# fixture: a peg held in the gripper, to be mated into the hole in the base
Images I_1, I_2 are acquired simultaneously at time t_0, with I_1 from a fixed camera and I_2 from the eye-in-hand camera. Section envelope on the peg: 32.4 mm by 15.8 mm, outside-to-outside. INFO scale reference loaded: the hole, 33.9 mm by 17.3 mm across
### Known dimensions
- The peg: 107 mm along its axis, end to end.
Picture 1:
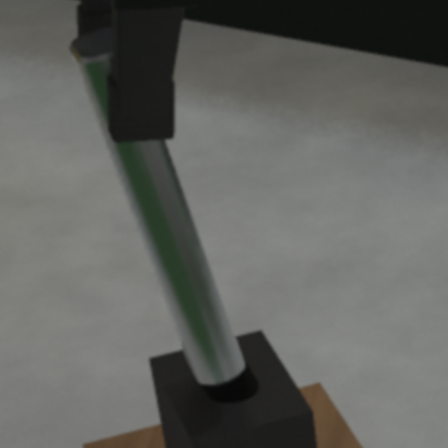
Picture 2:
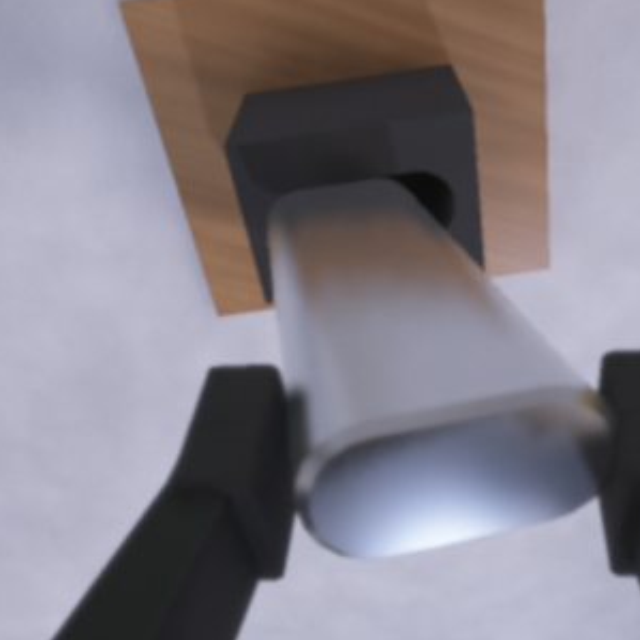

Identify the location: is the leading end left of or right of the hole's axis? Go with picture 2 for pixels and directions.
left

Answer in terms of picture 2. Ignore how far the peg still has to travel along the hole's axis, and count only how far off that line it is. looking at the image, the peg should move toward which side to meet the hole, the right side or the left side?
the right side

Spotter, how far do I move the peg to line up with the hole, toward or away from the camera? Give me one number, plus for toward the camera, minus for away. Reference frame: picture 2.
-3.1 mm

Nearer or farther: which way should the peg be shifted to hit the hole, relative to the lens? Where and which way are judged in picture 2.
Farther

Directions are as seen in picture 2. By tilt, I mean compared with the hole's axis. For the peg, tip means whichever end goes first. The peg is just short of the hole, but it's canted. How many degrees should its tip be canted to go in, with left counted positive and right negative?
-7.2°

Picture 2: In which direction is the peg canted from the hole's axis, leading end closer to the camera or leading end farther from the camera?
farther

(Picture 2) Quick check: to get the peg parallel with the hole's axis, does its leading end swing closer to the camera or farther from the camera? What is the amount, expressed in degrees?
closer, 9.6°

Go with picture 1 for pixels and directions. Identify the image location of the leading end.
[216, 364]

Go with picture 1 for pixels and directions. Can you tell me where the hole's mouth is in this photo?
[225, 376]

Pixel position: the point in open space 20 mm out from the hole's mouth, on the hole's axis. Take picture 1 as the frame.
[217, 323]

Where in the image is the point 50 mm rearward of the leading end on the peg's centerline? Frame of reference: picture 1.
[164, 223]

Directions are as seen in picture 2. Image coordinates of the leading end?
[341, 219]

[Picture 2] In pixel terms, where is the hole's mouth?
[383, 212]

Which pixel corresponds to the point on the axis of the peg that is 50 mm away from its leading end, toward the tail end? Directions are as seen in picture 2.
[376, 291]

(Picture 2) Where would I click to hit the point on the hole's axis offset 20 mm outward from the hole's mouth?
[387, 249]

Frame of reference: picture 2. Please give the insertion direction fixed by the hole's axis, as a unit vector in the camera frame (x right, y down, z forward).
[-0.07, -0.59, 0.81]

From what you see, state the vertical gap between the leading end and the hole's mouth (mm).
10.8 mm

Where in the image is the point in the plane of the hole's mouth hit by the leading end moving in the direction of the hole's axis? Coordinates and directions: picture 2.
[341, 200]

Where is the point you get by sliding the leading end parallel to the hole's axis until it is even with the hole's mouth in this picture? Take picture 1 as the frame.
[221, 393]
